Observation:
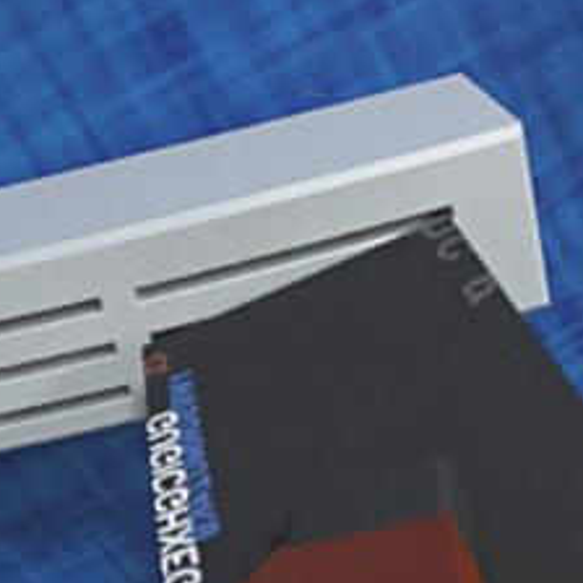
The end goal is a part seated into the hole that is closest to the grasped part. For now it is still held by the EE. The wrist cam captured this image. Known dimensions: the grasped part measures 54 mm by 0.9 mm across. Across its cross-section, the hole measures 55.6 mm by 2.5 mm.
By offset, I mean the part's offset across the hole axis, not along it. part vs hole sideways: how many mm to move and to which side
1.8 mm, right
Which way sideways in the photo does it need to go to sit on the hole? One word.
right
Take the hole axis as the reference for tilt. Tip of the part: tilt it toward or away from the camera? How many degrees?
Away, 2°
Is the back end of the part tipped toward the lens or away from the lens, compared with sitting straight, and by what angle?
Away from the lens, 2°
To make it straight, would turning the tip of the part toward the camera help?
No
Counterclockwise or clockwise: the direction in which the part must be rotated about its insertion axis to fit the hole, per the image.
clockwise
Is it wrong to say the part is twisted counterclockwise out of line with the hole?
No
